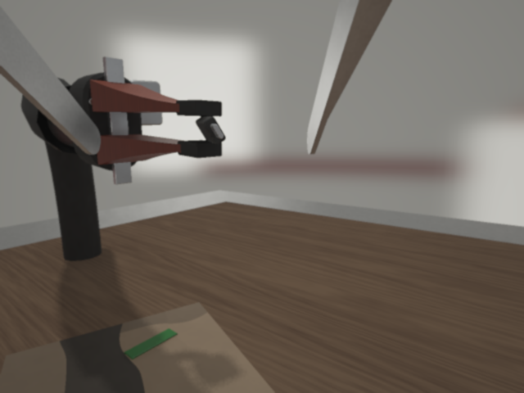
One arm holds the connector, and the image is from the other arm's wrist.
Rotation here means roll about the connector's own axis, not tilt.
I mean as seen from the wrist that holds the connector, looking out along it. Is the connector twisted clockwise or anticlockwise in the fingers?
Clockwise
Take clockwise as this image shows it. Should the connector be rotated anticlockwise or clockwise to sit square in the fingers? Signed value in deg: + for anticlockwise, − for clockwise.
-32
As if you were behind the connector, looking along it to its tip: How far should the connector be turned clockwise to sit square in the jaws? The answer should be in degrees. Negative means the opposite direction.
-32
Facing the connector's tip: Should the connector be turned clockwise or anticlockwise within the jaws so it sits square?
Clockwise
